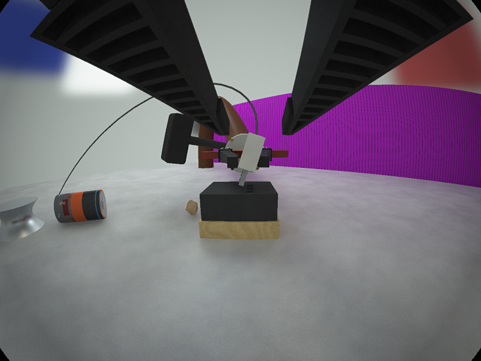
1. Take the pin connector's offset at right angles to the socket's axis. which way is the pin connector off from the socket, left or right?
left

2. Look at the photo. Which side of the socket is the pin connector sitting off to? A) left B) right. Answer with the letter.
A

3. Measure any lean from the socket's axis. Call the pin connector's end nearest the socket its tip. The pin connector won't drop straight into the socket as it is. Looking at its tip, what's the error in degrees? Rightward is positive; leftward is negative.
-18°

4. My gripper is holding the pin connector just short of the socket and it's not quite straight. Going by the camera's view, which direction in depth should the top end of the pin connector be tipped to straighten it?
Toward the camera
